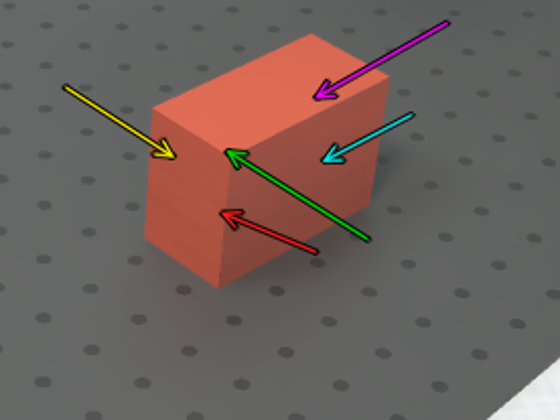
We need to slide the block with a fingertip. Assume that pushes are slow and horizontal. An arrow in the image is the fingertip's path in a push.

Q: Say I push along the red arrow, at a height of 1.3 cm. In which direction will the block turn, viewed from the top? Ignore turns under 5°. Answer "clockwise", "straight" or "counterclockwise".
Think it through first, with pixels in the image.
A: The push goes from [315, 252] to [223, 213].
In the image, it goes mostly left.
The center of mass is at [265, 158]. Projected to the push's height, it's at [263, 179].
The push's line passes below the center of mass.
Pushing left, below the center of mass, turns it clockwise.
Answer: clockwise
